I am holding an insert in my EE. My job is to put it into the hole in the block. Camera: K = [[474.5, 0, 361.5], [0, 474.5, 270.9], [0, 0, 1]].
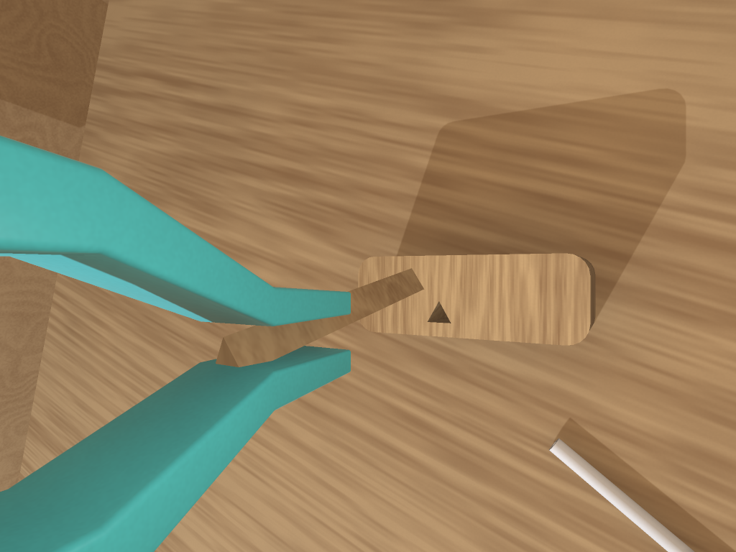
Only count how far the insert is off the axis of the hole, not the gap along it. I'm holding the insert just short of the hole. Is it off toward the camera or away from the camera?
It's off toward the camera.

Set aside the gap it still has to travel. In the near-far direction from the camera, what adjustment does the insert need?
Move it farther from the camera.

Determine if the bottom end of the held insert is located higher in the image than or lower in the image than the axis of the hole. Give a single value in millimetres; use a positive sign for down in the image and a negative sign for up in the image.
-13.9

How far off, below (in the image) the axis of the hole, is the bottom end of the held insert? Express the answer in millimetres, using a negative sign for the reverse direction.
-13.9

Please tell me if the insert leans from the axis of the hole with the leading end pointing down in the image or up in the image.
Up

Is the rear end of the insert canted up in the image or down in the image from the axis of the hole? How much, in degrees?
8.9° down

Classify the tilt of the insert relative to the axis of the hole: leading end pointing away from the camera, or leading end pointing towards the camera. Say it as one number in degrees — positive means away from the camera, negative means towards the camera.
-5.0

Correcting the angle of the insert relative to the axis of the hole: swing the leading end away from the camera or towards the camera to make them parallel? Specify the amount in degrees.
5.0° away

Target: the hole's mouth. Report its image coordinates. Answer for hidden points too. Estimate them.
[439, 315]

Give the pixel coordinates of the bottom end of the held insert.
[412, 281]

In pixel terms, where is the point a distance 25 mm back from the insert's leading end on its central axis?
[376, 297]

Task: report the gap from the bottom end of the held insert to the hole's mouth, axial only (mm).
35.2

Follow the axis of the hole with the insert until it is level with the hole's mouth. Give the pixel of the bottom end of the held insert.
[446, 280]
